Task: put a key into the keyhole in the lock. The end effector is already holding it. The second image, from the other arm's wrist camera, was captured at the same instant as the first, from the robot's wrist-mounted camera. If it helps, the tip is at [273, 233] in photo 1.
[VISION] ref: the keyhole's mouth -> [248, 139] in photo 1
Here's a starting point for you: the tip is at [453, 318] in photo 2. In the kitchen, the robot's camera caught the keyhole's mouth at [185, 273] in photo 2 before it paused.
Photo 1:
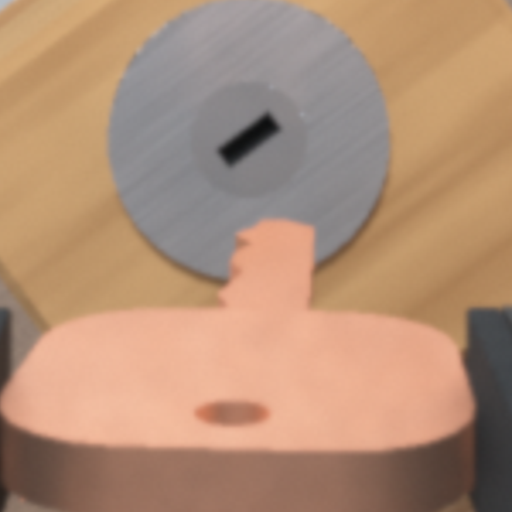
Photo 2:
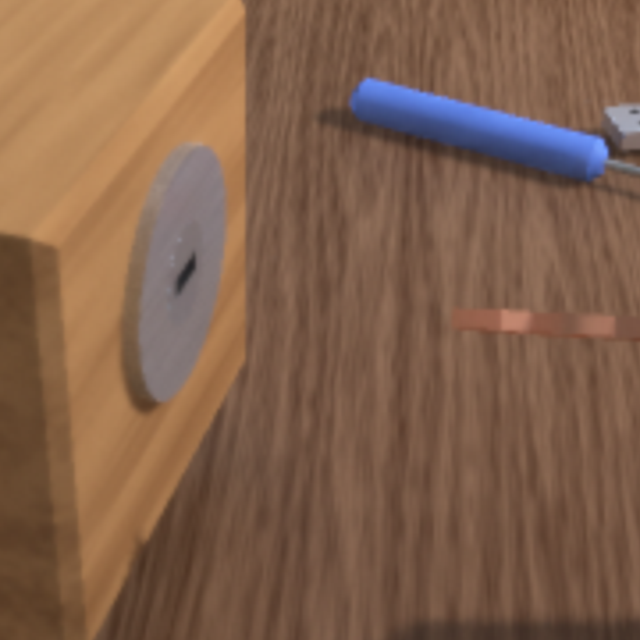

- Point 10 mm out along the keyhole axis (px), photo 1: [250, 163]
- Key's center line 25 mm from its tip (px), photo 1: [259, 307]
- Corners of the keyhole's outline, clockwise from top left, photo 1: [215, 149], [268, 110], [282, 129], [229, 168]
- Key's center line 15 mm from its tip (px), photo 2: [577, 325]
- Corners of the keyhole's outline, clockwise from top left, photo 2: [195, 249], [196, 267], [175, 298], [175, 280]
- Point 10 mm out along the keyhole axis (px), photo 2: [263, 287]
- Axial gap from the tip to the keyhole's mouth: 0.0335 m
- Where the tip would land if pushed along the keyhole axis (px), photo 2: [189, 273]
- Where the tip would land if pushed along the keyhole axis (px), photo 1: [263, 137]

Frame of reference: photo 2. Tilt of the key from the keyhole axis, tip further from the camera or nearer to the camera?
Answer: Further

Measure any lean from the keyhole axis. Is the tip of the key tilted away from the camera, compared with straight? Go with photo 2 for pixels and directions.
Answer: Yes

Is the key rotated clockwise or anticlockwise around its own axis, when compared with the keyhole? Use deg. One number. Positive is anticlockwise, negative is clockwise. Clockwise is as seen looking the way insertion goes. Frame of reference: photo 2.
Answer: -37

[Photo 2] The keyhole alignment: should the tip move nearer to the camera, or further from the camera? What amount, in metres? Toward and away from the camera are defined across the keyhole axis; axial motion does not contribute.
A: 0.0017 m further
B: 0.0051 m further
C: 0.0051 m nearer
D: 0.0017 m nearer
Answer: D

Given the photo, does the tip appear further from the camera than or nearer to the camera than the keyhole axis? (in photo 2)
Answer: Further

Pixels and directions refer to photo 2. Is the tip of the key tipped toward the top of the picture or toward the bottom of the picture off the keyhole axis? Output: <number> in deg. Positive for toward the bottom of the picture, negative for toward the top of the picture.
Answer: 7

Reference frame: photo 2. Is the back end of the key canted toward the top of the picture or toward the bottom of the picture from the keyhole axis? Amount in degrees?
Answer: Up, 7°

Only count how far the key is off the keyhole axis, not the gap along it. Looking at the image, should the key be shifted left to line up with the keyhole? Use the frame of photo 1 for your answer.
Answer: Yes

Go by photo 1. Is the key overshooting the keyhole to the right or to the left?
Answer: right
